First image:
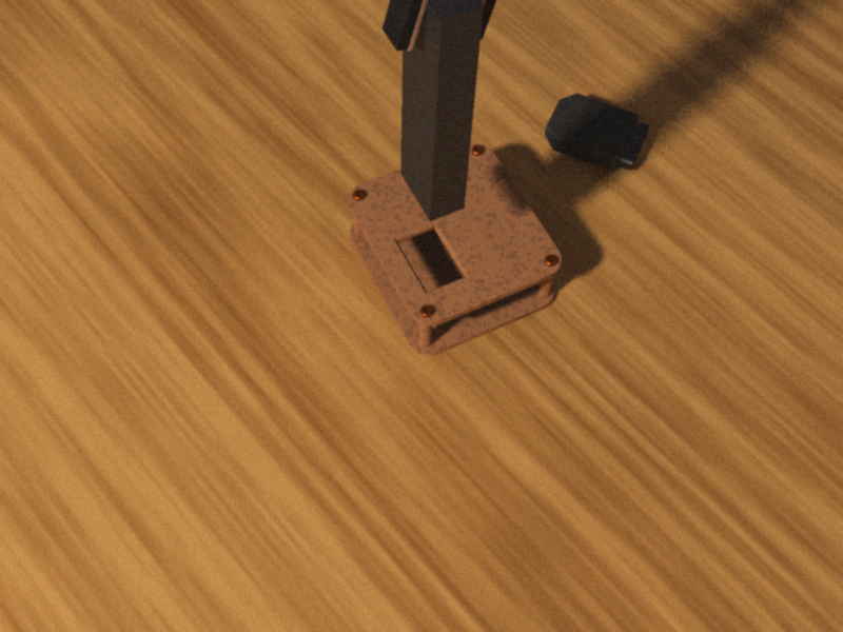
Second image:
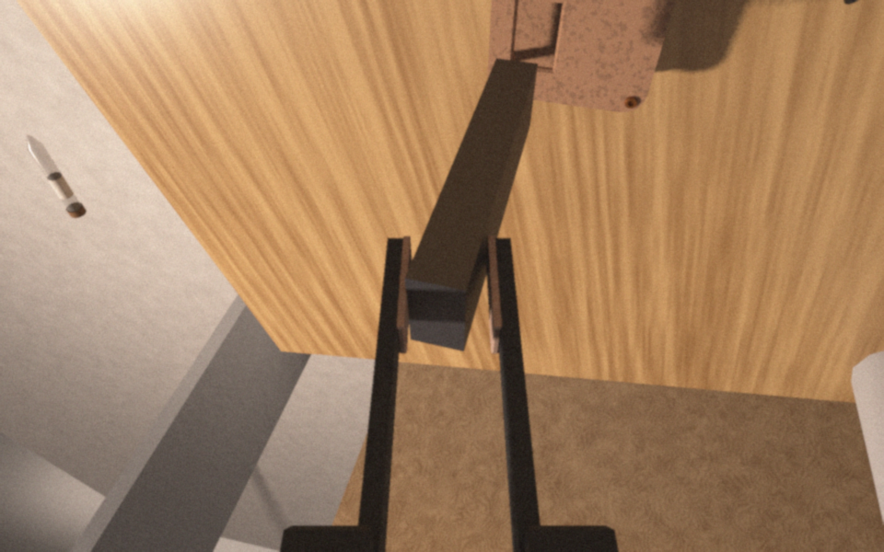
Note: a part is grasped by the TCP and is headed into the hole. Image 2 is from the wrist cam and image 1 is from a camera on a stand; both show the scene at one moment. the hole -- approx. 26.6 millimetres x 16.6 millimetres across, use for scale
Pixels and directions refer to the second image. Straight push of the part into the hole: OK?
Yes. It's lined up and straight, so guide it straight in.
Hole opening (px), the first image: x=430, y=257
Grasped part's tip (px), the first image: x=432, y=190
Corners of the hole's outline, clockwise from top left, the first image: x=396, y=239, x=434, y=224, x=465, y=275, x=427, y=290
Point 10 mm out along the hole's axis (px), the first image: x=431, y=242
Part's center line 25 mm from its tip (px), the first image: x=434, y=146
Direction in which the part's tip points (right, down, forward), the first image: [-0.03, 0.52, 0.85]
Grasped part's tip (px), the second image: x=513, y=93
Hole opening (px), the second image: x=535, y=36
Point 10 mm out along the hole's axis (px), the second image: x=531, y=49
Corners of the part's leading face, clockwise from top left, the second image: x=496, y=58, x=538, y=63, x=530, y=126, x=492, y=120
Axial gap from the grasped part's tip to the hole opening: 42.3 mm
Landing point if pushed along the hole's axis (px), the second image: x=533, y=35
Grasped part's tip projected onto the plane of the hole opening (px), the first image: x=428, y=257
